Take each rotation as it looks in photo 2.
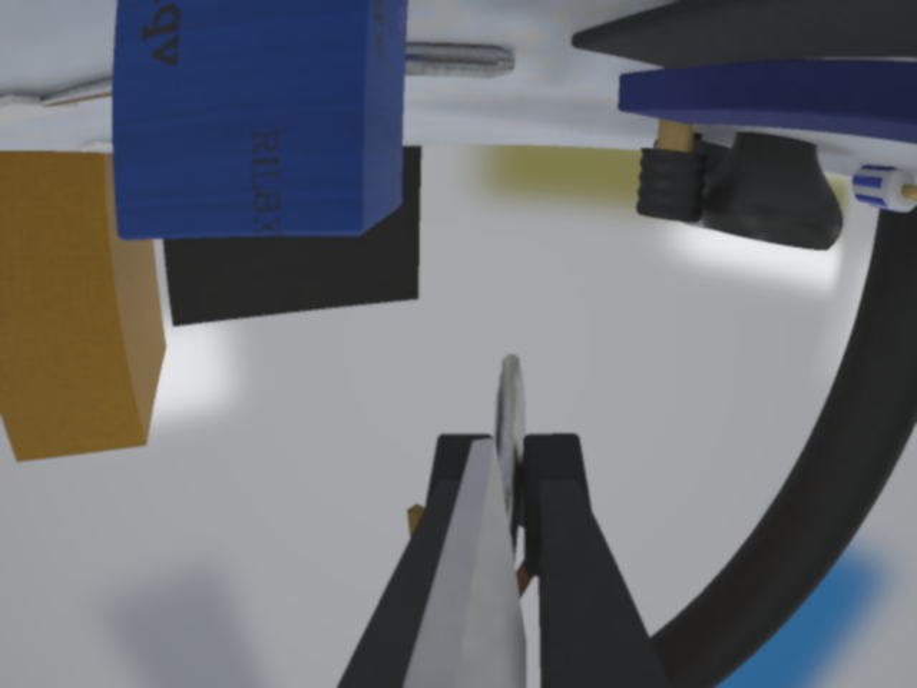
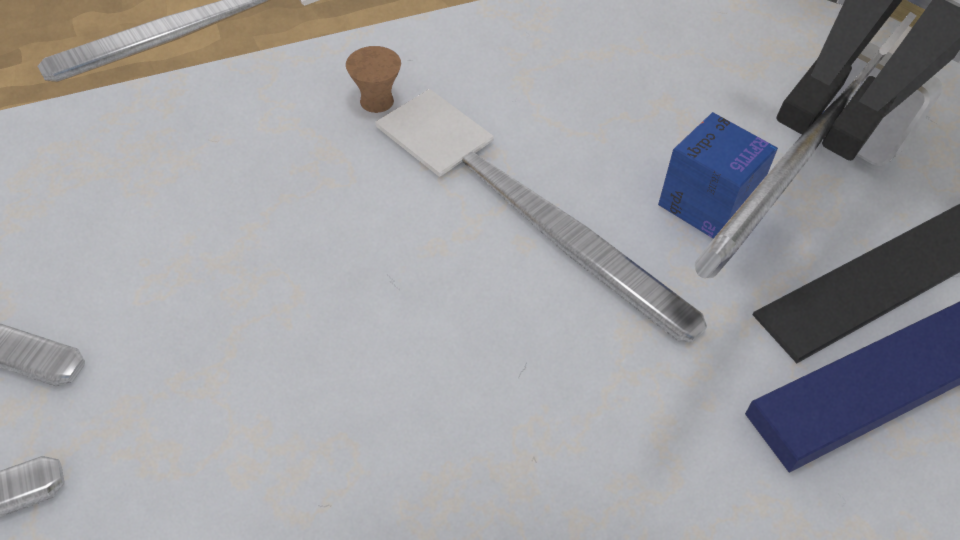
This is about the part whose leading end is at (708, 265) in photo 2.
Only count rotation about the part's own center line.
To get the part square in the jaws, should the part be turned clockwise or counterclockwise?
Counterclockwise
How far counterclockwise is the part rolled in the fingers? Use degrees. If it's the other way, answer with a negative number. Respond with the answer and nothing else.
-8
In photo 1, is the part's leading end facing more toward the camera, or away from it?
Away
